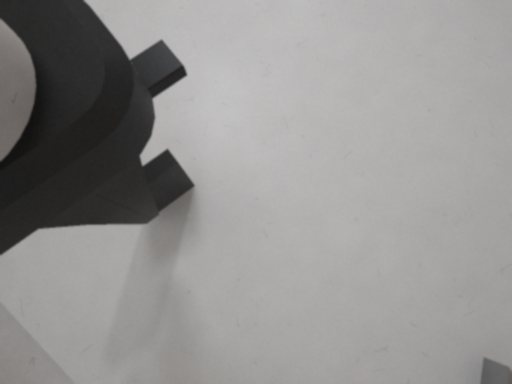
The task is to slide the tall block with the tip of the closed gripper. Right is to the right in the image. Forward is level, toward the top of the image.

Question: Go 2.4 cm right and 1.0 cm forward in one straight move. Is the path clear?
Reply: Yes
